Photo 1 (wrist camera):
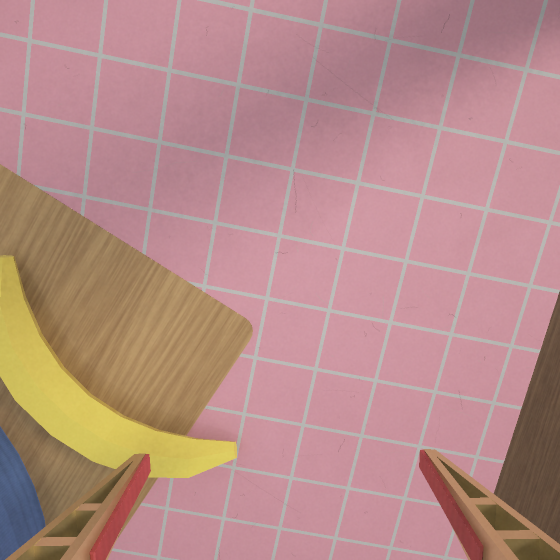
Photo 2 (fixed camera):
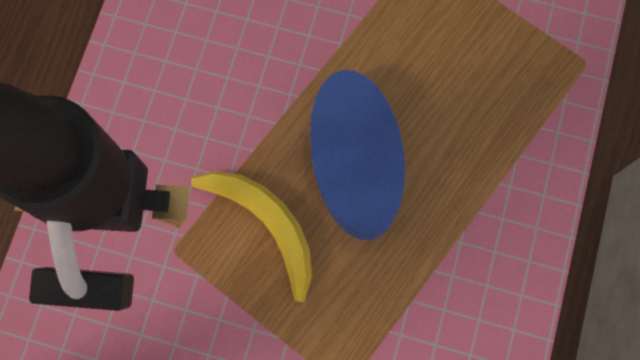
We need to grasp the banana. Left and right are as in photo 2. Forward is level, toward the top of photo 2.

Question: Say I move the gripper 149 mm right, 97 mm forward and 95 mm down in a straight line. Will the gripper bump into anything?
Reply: Yes
